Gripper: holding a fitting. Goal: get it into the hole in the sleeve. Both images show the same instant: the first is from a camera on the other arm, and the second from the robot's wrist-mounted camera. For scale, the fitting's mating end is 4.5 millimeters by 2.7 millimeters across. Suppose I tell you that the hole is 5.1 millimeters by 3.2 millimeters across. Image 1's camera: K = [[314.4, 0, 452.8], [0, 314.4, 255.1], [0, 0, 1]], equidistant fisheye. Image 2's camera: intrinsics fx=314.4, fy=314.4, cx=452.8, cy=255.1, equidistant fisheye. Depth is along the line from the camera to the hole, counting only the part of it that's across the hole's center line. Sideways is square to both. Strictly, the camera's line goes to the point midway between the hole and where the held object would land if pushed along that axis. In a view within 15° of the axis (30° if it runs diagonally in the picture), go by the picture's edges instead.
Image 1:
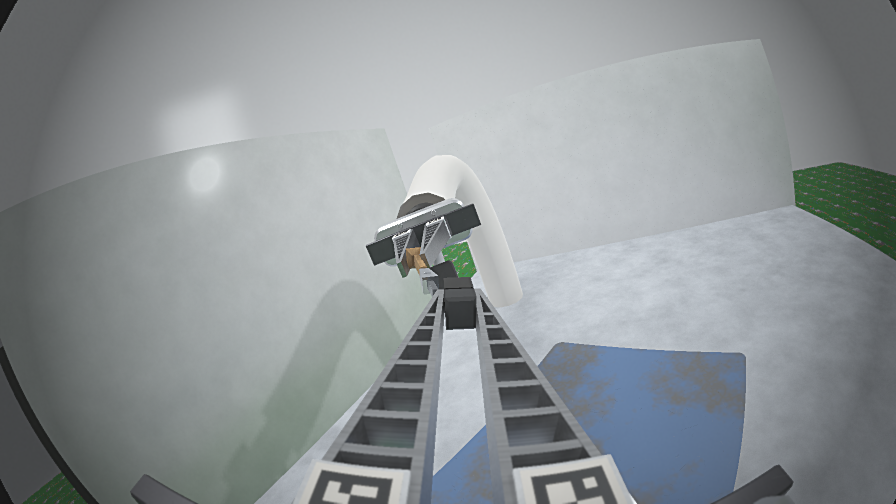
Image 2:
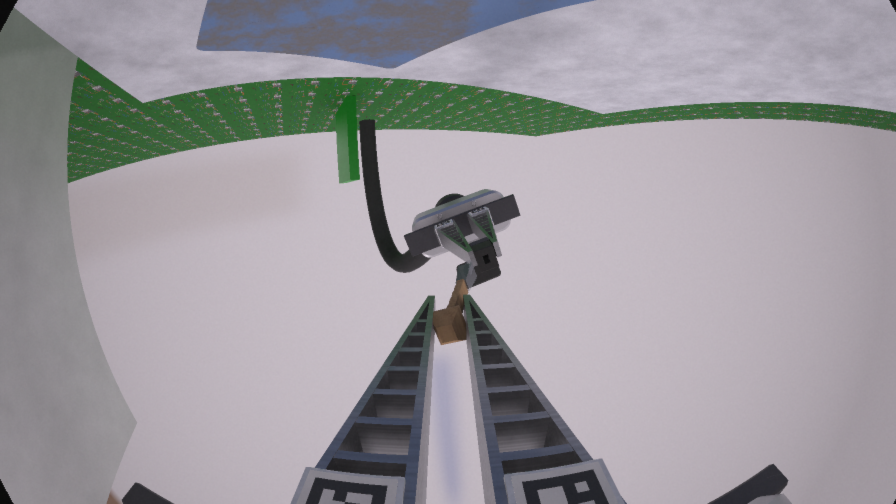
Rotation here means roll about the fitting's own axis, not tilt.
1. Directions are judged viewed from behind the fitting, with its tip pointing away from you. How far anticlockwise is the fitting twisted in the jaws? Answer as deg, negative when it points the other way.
19
